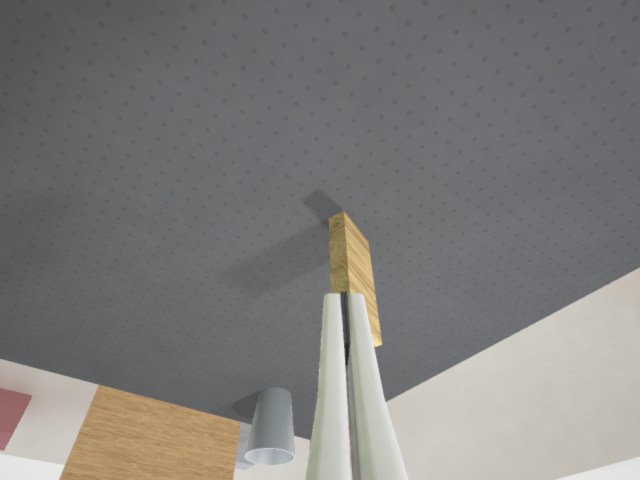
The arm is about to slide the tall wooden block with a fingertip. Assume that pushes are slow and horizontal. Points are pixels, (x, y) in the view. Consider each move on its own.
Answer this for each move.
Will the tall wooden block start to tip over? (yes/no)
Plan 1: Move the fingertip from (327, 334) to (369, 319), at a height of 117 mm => yes
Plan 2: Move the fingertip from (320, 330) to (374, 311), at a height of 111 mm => yes
